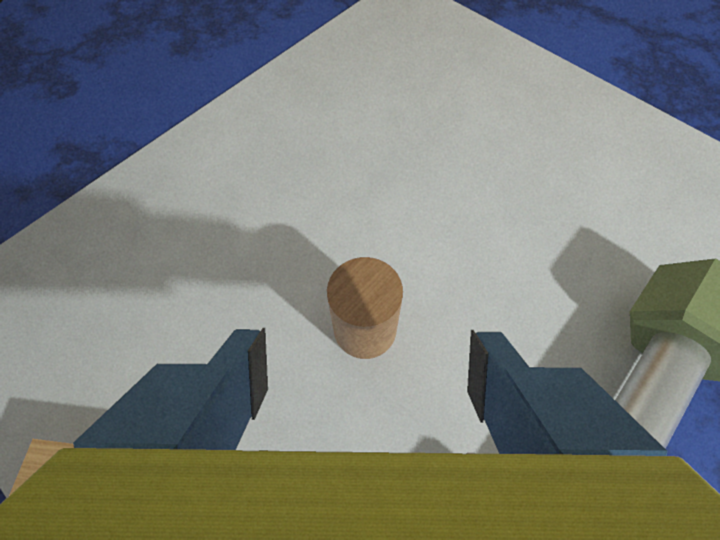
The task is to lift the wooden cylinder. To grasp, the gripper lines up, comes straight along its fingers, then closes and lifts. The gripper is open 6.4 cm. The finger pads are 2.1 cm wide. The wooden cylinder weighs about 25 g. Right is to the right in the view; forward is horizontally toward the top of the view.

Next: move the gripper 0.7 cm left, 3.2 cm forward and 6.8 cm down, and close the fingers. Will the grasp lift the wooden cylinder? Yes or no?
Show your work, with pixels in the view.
Open fingertips: (286, 333) and (419, 334)
Their height above the table: 1.9 cm
Way in: clear.
The fingers overlap it by 2.3 cm from their tips.
Width at the pads: 3.2 cm
Once gripped, the pads press on it about 5° from head-on.
Weight: about 25 g
Center of mass: (365, 311)
The pads can hold that.
Answer: Yes

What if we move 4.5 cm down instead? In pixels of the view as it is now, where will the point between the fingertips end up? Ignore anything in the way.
(367, 390)

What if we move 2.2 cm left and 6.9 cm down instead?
(317, 402)

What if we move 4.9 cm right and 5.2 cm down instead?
(485, 394)

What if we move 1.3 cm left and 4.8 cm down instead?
(336, 392)

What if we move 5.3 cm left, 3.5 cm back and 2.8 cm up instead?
(139, 478)

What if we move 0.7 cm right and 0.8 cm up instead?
(392, 352)

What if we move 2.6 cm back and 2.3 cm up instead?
(368, 437)
